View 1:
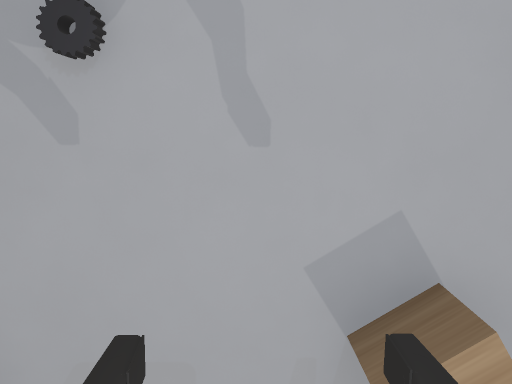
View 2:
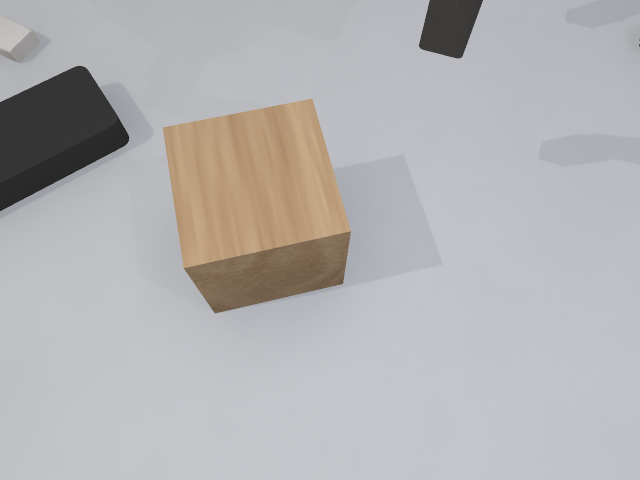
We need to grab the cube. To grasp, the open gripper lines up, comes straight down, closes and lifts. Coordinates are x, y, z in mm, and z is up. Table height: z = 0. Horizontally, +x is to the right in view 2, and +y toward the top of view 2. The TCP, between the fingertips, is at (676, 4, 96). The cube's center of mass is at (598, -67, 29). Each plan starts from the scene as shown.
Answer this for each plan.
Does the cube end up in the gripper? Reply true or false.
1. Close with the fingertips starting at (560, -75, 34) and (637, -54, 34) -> true
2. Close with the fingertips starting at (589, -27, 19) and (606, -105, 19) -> true
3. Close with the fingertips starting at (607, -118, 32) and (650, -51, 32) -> false
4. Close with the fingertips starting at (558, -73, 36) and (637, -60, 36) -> true
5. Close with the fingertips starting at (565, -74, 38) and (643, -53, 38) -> true
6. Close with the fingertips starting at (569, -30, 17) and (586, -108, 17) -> true
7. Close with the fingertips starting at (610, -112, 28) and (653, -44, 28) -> false
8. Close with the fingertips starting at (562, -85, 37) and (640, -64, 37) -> true
